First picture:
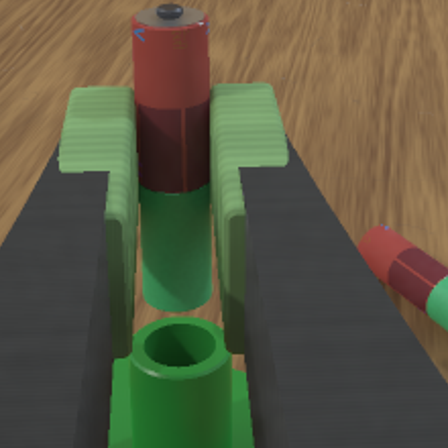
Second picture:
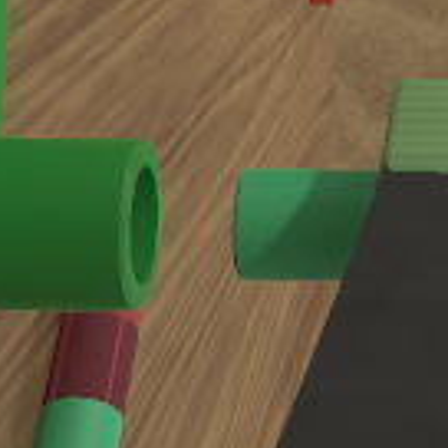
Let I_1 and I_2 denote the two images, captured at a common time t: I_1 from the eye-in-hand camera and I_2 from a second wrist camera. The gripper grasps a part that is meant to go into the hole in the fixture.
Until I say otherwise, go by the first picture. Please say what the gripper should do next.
It's lined up and straight, so slide it straight in.
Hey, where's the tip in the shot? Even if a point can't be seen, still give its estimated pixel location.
(177, 294)
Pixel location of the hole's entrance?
(179, 344)
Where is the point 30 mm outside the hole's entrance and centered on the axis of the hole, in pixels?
(175, 170)
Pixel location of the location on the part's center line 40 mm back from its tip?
(170, 44)
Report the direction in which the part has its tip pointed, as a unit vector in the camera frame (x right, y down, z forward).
[0.01, 0.93, 0.37]
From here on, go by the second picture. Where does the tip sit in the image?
(240, 224)
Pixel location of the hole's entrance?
(144, 224)
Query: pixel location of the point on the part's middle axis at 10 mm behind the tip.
(347, 224)
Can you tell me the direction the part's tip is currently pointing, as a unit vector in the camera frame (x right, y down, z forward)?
[-1.00, -0.01, -0.03]
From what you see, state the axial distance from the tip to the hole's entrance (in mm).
9.1 mm
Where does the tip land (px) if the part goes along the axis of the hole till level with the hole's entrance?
(144, 223)
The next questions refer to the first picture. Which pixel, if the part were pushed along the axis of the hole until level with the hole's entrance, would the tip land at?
(179, 344)
